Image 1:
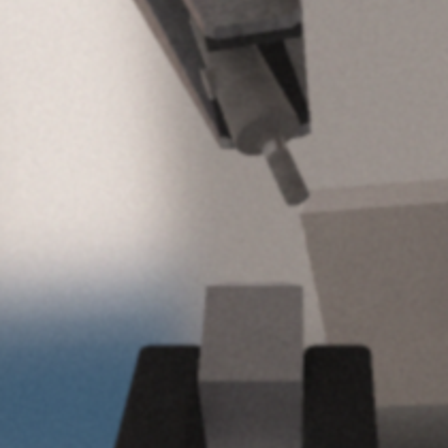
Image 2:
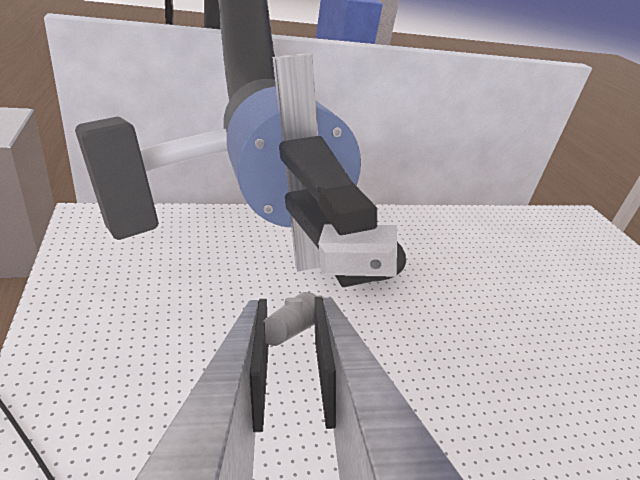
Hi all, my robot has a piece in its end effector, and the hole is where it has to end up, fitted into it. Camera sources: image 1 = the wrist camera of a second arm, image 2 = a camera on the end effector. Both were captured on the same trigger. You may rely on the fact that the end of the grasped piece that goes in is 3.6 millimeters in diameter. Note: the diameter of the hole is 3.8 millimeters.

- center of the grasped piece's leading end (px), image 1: [298, 198]
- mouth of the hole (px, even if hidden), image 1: [262, 352]
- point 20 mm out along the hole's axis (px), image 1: [267, 240]
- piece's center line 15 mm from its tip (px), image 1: [259, 117]
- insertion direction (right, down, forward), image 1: [0.00, 0.68, -0.73]
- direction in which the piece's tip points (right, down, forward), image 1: [0.39, 0.73, -0.56]
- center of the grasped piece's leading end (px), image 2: [320, 300]
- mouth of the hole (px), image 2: [375, 264]
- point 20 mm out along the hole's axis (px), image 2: [372, 299]
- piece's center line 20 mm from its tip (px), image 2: [297, 315]
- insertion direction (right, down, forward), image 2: [0.16, -0.49, 0.86]
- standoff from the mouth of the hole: 14.2 mm
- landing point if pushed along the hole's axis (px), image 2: [326, 276]
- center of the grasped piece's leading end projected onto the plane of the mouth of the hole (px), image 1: [296, 282]
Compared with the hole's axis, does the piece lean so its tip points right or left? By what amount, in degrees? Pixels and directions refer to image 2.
13° right
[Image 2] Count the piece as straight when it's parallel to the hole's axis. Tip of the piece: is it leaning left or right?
Right.
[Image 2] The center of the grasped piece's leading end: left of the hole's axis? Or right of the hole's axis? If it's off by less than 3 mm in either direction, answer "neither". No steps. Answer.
left
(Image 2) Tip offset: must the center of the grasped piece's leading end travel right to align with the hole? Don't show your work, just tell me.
yes
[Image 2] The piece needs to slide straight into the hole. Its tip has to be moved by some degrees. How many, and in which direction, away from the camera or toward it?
21 degrees, toward the camera.
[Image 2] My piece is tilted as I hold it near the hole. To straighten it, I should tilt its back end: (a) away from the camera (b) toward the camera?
a
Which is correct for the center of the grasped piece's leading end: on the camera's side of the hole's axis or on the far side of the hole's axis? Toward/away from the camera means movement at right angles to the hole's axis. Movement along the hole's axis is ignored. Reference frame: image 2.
far side
